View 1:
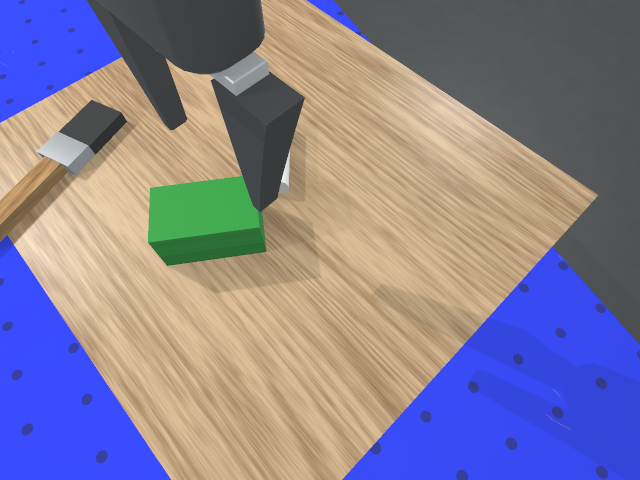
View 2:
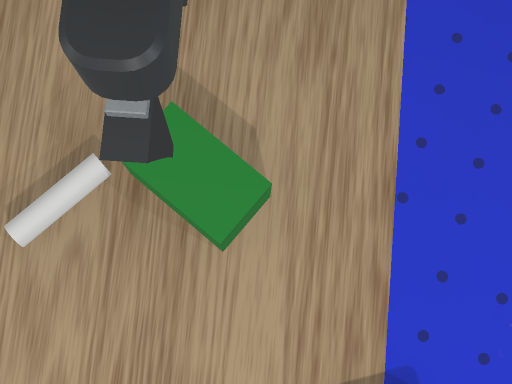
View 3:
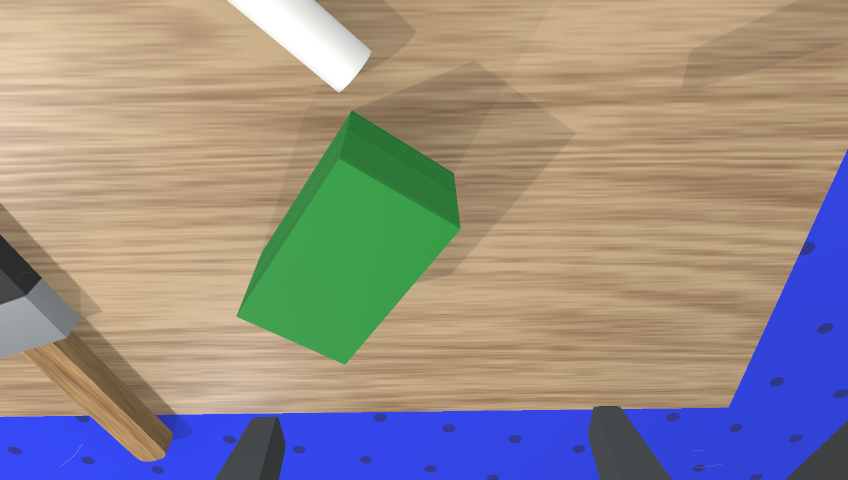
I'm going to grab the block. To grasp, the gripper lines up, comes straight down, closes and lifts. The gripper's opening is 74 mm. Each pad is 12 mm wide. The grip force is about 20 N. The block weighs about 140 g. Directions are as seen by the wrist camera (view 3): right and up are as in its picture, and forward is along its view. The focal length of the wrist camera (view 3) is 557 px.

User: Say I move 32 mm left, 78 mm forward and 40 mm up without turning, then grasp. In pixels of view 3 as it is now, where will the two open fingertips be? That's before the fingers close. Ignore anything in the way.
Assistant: (250, 255) and (445, 248)

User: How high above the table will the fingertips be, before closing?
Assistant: 27 mm

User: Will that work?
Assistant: Yes

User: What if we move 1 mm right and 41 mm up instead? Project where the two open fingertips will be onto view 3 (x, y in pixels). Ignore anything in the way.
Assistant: (287, 259) and (596, 248)

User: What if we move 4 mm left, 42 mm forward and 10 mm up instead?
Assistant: (303, 352) and (538, 344)

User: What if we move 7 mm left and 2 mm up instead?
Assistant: (251, 419) and (560, 409)
